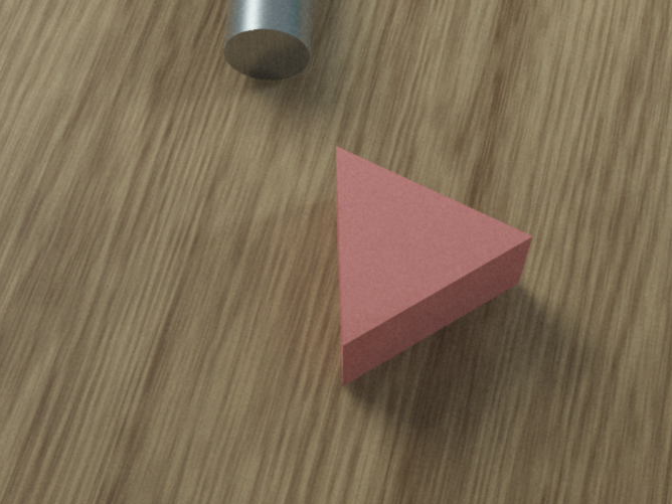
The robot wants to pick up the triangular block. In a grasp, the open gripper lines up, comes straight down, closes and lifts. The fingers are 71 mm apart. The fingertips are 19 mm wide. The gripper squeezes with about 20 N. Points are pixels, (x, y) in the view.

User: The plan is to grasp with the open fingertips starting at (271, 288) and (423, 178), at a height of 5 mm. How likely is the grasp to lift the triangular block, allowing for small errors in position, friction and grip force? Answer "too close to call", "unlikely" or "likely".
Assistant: too close to call
